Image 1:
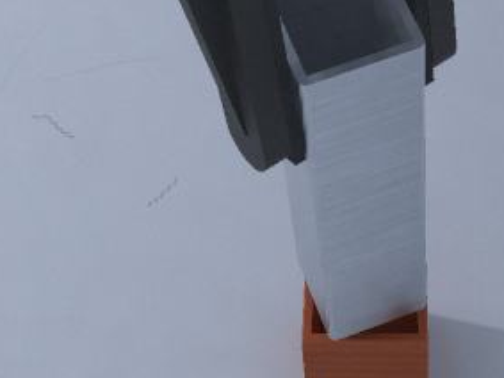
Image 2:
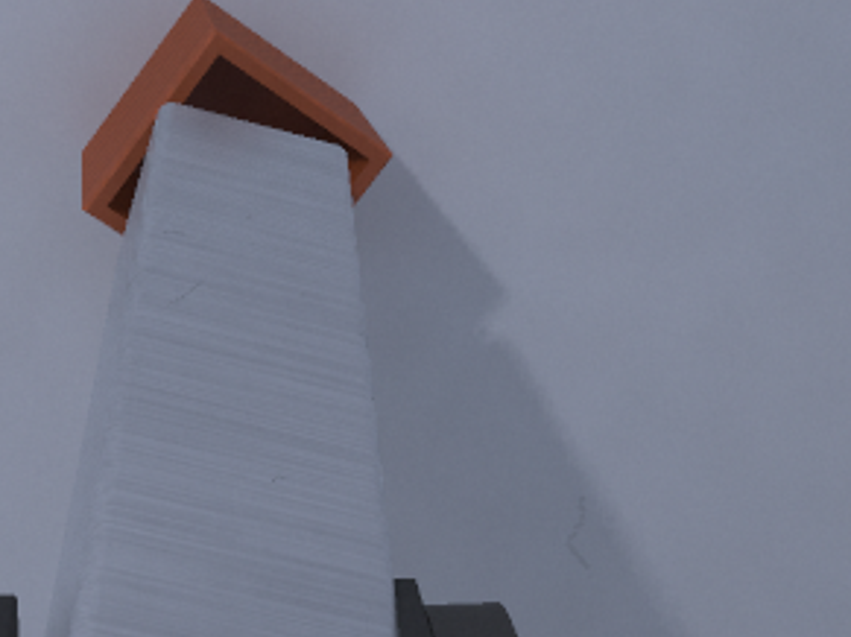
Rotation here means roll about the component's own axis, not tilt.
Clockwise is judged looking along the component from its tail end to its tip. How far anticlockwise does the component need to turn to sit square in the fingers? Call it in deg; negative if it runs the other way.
16

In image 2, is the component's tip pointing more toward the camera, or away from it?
Away

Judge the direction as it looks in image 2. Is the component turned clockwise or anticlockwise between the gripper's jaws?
Clockwise

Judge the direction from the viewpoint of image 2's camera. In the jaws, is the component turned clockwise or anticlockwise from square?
Clockwise
